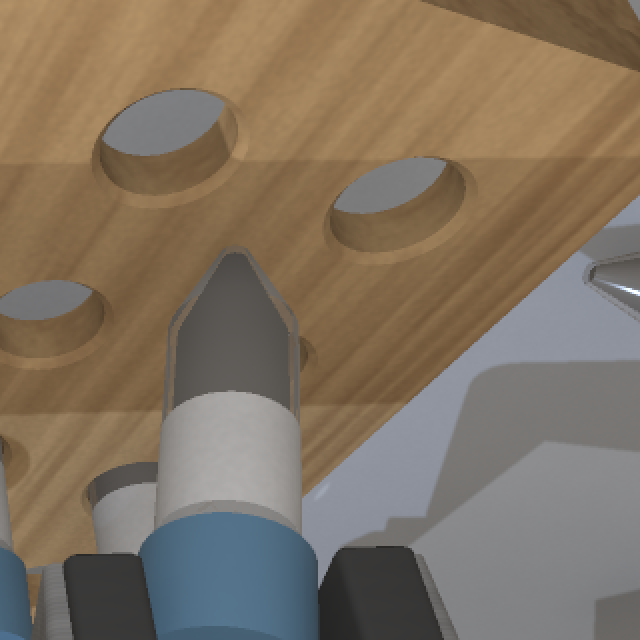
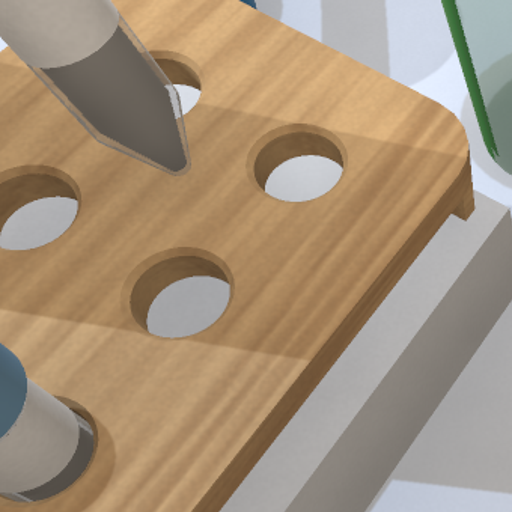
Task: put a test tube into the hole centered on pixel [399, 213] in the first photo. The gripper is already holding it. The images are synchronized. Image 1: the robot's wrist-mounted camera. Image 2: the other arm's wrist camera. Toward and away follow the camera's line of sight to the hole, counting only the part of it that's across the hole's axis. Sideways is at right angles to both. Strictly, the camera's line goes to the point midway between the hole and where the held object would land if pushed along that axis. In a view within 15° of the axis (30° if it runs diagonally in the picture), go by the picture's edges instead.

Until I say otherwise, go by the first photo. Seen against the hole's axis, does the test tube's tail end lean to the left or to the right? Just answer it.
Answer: Left
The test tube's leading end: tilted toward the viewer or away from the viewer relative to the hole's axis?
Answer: Away
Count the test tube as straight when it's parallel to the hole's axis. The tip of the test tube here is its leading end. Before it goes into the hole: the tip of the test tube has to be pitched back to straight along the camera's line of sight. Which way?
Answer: Toward the lens
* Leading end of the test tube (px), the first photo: (234, 256)
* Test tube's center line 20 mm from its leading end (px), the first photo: (230, 405)
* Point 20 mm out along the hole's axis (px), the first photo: (457, 372)
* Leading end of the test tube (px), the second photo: (181, 168)
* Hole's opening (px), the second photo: (297, 162)
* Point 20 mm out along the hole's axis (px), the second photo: (258, 63)
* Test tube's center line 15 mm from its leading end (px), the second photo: (115, 88)
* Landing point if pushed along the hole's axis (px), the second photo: (182, 170)
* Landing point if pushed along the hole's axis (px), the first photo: (234, 253)
